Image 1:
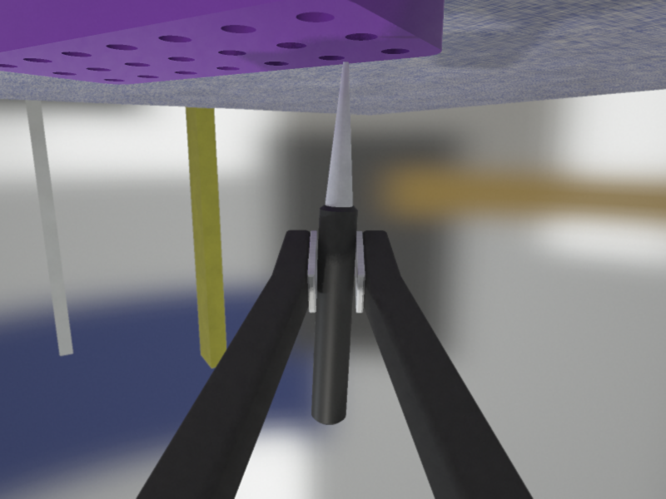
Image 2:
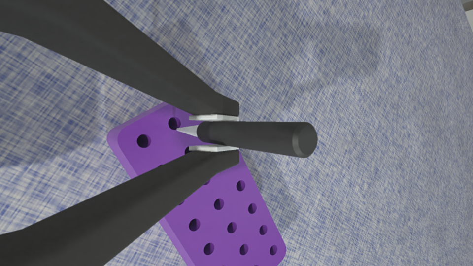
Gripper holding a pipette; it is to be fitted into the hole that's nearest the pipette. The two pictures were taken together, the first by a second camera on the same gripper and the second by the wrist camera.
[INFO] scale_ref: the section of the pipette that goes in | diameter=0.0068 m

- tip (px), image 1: x=346, y=62
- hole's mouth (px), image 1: x=361, y=37
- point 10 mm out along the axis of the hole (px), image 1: x=360, y=83
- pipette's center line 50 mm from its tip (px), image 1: x=335, y=271
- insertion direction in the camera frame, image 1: [0.00, -0.98, -0.22]
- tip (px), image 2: x=177, y=129
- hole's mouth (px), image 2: x=174, y=123
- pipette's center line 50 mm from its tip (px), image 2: x=224, y=133
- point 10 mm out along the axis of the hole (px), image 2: x=181, y=122
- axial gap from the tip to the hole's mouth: 5.5 mm
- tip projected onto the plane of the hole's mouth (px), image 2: x=174, y=129
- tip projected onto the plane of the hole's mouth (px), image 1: x=346, y=36
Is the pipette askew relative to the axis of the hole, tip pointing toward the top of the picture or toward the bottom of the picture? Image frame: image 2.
up
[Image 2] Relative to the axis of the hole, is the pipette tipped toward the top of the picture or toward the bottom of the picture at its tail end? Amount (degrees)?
down, 2.4 deg
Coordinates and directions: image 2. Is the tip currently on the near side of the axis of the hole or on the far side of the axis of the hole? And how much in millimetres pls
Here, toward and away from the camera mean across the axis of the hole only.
near side, 0.4 mm
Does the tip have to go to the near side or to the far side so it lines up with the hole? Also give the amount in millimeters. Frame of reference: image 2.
far side, 0.4 mm
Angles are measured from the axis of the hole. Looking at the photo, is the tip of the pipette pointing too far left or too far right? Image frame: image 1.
It's pointing too far right.
